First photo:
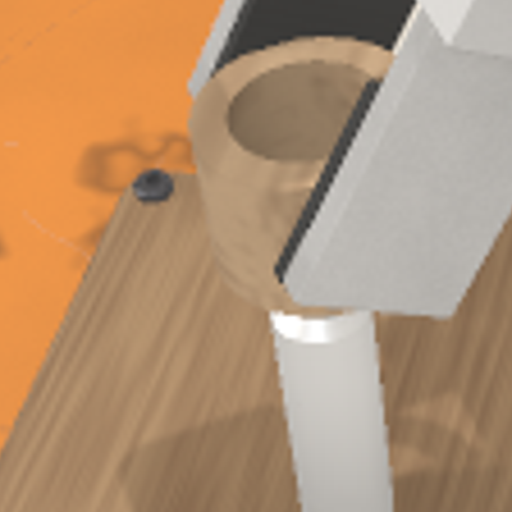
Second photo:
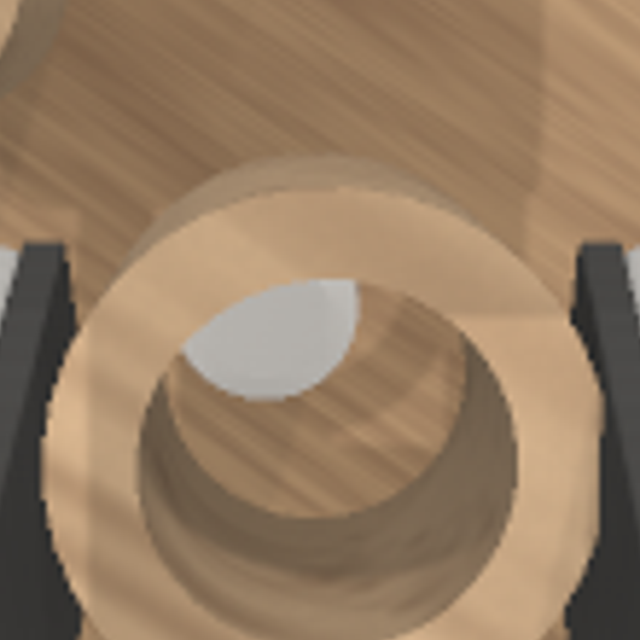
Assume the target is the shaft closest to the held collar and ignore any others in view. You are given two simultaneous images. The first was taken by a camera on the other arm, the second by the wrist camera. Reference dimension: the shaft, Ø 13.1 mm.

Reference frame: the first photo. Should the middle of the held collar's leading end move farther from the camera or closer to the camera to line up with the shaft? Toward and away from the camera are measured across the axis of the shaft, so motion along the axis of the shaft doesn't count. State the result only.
Closer
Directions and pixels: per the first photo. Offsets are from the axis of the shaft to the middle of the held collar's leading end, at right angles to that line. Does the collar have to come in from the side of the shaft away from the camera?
Yes
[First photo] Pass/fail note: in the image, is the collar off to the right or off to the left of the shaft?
Off to the right
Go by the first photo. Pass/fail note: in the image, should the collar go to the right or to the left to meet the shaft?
To the left
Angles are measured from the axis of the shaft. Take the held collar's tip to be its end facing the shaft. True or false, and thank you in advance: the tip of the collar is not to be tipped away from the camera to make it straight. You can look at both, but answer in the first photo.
False
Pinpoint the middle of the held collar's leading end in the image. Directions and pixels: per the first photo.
(325, 239)
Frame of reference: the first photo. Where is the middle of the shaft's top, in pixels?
(318, 294)
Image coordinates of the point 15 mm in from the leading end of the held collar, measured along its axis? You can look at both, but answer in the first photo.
(312, 148)
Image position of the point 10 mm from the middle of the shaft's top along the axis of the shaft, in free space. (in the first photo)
(311, 239)
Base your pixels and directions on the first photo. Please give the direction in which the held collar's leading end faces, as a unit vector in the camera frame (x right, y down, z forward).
[0.12, 0.73, 0.67]
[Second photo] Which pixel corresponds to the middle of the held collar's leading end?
(316, 372)
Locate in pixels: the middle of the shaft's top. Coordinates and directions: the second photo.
(262, 313)
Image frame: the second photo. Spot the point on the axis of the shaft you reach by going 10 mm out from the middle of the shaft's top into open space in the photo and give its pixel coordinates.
(253, 344)
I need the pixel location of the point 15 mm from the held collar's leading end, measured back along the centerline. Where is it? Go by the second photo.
(324, 435)
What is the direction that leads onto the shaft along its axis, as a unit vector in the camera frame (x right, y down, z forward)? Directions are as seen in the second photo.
[0.00, -0.10, 1.00]
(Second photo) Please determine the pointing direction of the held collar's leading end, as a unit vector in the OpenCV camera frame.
[-0.05, -0.10, 0.99]
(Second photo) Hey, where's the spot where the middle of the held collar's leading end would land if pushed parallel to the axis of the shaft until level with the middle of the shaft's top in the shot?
(317, 354)
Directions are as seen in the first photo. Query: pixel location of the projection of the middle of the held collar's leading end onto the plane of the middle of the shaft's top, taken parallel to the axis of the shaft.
(329, 268)
